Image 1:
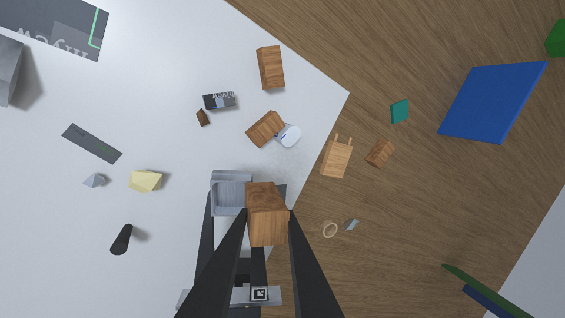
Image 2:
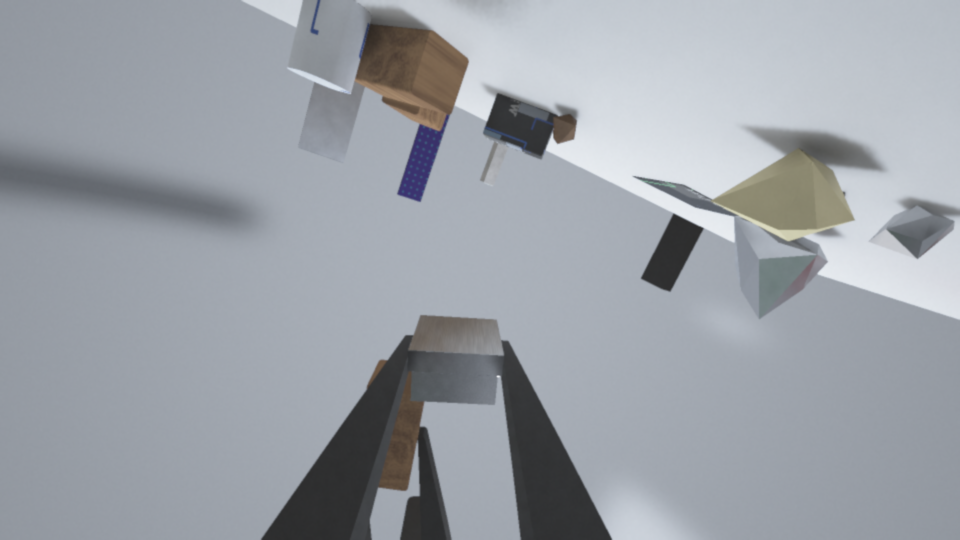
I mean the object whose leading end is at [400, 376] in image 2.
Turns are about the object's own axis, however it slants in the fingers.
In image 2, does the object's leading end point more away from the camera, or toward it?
toward
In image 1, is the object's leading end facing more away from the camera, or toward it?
away
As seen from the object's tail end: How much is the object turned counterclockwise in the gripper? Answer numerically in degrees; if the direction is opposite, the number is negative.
0
